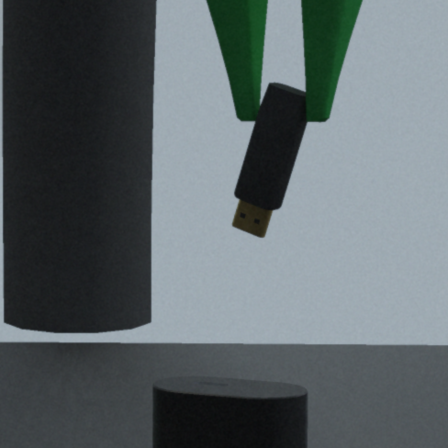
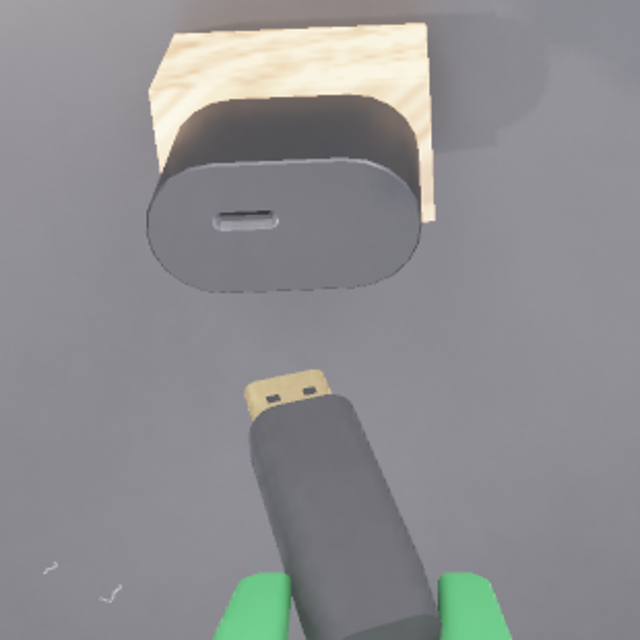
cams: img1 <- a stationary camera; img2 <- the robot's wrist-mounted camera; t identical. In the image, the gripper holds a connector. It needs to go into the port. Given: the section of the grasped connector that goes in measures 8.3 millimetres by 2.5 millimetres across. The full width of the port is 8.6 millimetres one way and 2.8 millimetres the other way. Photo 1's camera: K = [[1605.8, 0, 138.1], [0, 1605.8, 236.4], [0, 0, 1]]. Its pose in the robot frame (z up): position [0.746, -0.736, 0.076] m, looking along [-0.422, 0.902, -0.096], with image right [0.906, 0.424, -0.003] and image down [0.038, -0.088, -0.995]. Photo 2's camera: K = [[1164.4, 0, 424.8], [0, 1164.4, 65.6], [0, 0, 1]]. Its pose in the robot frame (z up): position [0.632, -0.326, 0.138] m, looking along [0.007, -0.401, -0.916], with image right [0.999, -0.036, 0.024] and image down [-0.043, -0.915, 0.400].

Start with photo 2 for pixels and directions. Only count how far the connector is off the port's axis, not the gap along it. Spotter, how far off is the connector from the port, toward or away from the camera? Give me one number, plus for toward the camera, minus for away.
+3.3 mm
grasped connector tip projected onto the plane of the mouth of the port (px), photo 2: x=307, y=208
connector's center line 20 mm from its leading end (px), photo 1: x=273, y=147
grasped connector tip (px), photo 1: x=247, y=231
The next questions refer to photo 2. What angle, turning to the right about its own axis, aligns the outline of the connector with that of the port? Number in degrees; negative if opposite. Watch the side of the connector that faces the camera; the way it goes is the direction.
-3
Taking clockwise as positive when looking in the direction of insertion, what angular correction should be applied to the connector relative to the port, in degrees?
-3°
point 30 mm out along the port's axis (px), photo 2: x=212, y=368
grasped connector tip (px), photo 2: x=284, y=383
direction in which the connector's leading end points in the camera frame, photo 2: [-0.34, -0.40, 0.85]
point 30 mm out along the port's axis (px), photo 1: x=211, y=251
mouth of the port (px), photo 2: x=245, y=220
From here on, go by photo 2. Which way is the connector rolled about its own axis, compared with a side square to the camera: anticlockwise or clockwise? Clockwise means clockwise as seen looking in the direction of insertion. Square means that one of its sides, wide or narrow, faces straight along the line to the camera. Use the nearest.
clockwise
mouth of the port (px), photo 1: x=211, y=383
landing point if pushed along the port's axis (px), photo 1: x=247, y=385
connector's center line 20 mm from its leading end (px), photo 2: x=338, y=529
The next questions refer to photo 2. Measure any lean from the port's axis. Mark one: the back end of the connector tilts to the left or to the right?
right
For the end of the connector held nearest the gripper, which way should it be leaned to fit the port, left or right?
left
